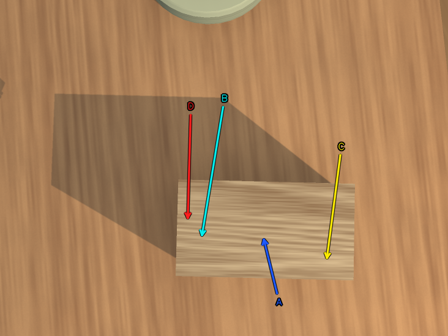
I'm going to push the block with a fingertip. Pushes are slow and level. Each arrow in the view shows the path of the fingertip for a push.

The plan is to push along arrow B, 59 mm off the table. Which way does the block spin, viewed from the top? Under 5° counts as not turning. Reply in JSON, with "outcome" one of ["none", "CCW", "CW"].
{"outcome": "CCW"}
